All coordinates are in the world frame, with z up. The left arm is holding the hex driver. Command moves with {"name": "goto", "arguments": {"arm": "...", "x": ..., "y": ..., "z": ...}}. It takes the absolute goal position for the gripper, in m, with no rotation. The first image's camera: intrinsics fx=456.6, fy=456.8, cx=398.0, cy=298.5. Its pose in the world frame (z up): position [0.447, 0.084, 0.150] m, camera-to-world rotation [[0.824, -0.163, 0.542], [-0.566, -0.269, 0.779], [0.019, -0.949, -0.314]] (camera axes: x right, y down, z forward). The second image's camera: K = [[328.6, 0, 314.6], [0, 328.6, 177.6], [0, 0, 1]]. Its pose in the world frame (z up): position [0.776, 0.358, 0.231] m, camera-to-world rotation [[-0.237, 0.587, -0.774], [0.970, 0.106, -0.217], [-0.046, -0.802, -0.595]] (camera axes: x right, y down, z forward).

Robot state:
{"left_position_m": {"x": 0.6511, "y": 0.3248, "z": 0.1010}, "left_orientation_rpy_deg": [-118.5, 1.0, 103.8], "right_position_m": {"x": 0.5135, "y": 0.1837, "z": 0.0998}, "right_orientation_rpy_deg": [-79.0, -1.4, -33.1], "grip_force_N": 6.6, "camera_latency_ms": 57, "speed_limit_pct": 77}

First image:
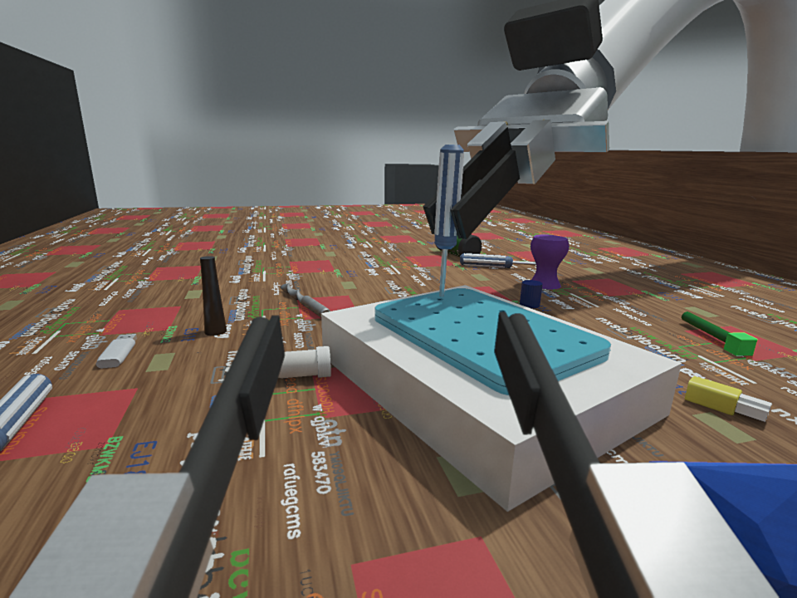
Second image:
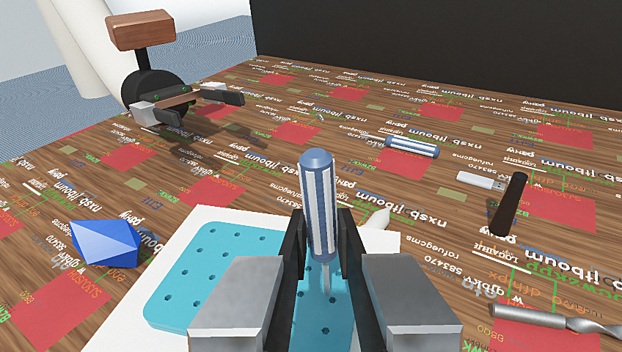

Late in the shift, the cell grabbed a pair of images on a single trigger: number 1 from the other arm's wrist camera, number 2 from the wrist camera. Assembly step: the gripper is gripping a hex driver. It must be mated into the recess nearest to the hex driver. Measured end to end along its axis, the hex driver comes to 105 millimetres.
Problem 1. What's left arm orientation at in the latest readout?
[-118.5, 1.0, 103.8]
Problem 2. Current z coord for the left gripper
0.1010
